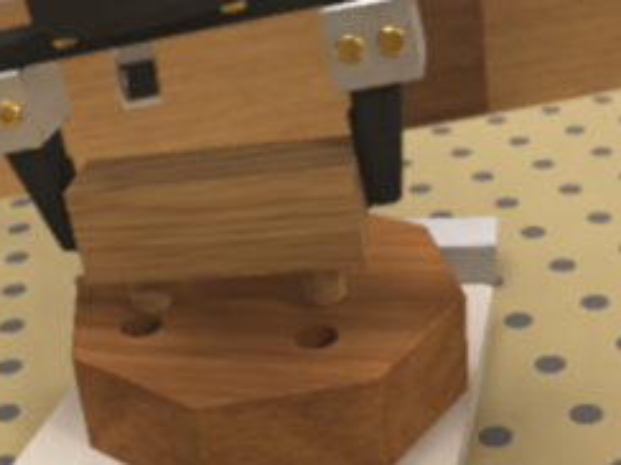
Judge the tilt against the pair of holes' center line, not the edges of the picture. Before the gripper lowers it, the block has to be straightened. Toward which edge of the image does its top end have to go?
Right
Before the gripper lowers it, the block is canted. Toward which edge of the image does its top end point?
Left
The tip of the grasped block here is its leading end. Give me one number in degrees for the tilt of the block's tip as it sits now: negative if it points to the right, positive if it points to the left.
-3°
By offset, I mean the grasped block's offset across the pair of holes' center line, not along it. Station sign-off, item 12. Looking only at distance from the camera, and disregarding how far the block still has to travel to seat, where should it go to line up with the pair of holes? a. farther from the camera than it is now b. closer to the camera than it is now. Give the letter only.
b
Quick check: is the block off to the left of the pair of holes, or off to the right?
It's off to the right.
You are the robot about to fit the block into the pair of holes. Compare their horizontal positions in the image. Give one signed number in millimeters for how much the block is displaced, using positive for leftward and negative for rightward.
-3 mm
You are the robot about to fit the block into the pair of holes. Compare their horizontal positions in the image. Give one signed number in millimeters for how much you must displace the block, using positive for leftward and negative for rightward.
+3 mm
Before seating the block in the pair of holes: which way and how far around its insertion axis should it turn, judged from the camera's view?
clockwise 7°
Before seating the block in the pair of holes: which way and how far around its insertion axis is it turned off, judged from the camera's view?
counterclockwise 7°
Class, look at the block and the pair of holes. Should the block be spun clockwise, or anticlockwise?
clockwise
